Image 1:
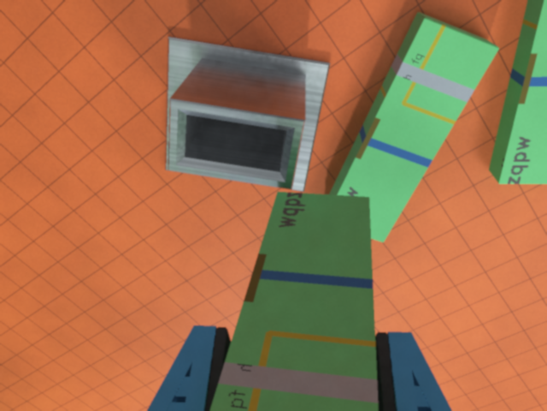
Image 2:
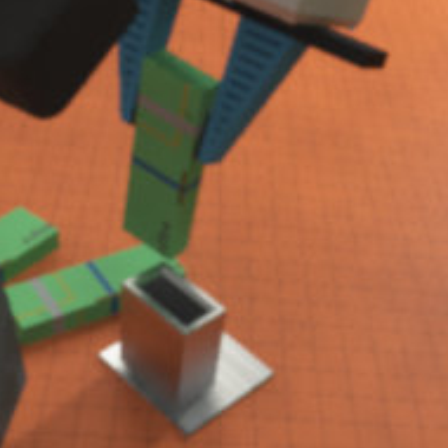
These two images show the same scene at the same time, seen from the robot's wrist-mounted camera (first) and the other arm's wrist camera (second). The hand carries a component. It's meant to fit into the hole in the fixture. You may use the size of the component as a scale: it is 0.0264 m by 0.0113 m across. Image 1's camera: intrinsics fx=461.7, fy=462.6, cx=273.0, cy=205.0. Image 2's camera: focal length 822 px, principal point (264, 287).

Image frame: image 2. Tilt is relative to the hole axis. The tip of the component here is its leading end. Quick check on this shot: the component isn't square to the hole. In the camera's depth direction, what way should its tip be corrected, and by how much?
Toward the camera, 4°
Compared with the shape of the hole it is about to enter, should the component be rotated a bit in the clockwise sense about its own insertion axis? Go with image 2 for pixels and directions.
Yes
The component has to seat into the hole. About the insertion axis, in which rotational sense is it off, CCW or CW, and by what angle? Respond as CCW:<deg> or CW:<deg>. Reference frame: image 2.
CCW:9
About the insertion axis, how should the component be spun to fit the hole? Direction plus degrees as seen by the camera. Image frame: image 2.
CW 9°
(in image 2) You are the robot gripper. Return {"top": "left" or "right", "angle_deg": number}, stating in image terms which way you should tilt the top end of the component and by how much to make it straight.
{"top": "left", "angle_deg": 4}
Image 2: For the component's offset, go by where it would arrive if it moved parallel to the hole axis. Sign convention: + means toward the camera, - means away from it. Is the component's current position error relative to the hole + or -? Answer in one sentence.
The error is -.
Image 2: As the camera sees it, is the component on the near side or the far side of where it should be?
the far side
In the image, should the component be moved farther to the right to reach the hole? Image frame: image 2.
Yes
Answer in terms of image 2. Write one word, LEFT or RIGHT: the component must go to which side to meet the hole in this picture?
RIGHT
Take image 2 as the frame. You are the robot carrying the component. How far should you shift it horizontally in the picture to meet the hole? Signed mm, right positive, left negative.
+9.7 mm
